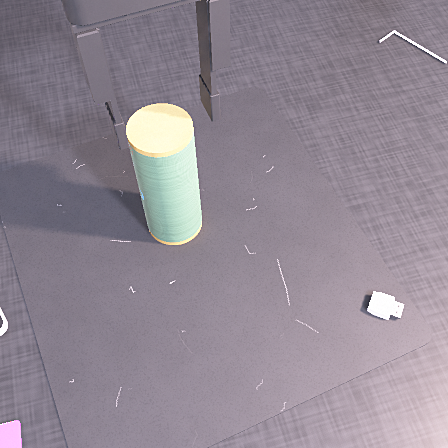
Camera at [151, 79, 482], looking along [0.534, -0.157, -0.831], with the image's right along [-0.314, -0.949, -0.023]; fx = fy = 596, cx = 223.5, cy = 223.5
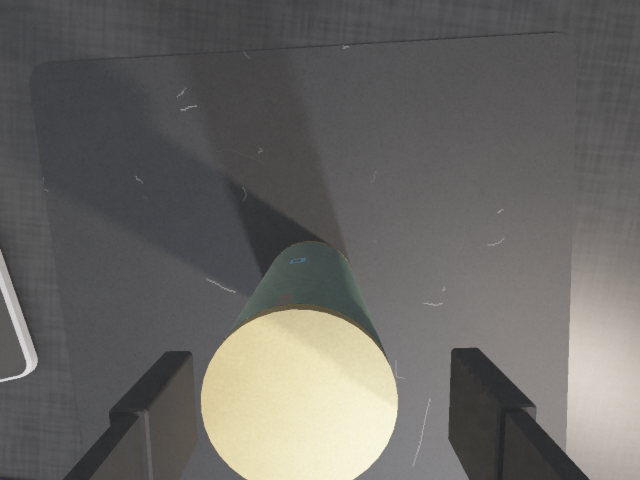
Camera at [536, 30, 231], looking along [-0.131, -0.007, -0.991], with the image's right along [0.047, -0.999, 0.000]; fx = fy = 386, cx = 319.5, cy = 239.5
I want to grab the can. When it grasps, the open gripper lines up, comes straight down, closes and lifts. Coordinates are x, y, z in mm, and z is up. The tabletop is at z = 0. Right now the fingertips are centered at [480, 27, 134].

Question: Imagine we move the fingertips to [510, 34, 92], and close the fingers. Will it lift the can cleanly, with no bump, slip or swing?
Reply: No.

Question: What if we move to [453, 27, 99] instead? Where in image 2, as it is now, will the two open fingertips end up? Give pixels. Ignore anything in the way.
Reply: [225, 416] and [410, 414]

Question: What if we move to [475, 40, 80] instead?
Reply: [205, 338] and [371, 336]

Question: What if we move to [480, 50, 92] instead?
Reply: [169, 335] and [350, 333]

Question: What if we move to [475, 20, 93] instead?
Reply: [248, 354] and [428, 352]

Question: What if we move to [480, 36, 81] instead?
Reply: [213, 326] and [381, 324]

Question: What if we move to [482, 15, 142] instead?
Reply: [234, 410] and [508, 407]
